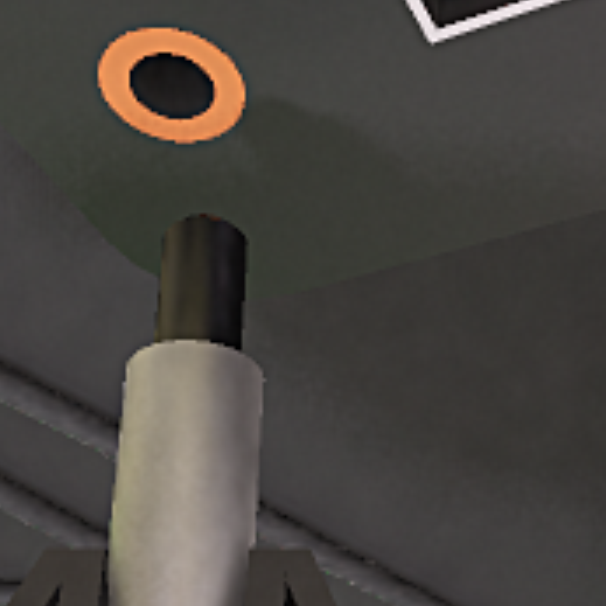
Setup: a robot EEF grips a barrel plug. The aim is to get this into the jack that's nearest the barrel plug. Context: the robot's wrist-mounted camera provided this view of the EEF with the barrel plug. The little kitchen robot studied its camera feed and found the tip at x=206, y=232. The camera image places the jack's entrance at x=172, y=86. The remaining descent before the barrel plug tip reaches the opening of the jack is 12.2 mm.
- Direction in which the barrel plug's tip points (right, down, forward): [0.00, -0.90, 0.43]
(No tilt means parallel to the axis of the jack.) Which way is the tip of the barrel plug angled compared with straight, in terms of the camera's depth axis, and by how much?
Toward the camera, 6°
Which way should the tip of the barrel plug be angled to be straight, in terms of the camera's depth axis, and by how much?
Away from the camera, 6°
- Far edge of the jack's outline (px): x=166, y=117
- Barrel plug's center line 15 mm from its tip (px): x=191, y=432
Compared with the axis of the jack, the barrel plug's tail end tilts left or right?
Right
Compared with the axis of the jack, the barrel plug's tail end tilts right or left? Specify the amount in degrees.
5° right
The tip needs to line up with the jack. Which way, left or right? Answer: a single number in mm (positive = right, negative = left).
-4.1
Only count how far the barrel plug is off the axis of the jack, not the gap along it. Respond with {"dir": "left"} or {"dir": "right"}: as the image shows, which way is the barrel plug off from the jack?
{"dir": "right"}
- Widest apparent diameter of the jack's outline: 89 px
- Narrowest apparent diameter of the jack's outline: 64 px
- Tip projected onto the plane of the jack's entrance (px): x=230, y=102
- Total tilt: 8°
